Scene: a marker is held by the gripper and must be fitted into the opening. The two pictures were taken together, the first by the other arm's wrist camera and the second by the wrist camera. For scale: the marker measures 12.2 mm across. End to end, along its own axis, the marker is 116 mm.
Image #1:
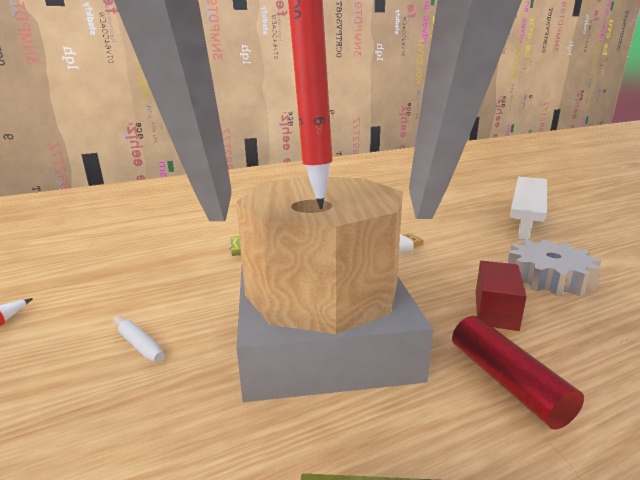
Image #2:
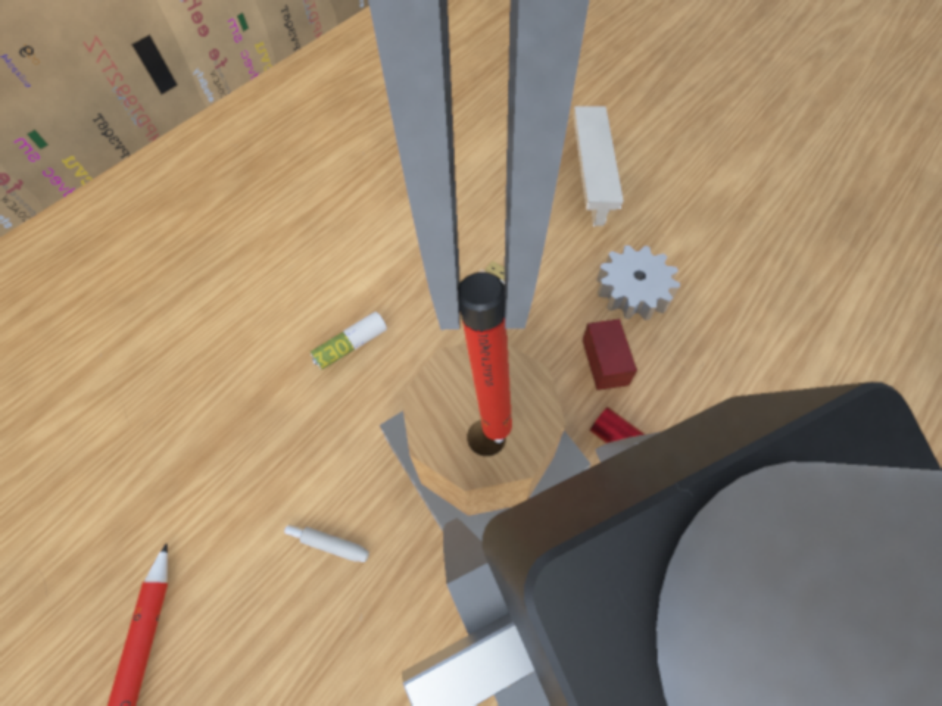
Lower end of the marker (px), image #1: [321, 208]
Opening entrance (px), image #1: [311, 205]
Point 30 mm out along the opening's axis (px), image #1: [309, 134]
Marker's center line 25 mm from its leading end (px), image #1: [316, 148]
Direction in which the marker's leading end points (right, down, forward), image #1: [0.08, 0.93, 0.36]
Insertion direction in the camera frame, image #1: [0.02, 0.92, 0.39]
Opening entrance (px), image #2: [486, 437]
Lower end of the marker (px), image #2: [499, 441]
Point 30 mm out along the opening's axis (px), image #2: [486, 411]
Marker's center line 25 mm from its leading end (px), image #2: [496, 421]
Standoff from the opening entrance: 0.2 mm
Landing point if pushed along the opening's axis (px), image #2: [499, 441]
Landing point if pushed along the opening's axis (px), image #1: [321, 209]

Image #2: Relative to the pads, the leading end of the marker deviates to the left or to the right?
Right

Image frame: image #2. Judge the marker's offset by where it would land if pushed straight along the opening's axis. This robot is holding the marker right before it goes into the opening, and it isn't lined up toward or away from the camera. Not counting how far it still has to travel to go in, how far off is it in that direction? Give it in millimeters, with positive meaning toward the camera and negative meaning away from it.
+1.9 mm

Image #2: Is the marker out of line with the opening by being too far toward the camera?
Yes

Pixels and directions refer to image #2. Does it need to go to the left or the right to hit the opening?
left

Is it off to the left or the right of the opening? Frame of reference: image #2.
right

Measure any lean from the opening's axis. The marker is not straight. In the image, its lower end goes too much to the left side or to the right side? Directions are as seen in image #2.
right
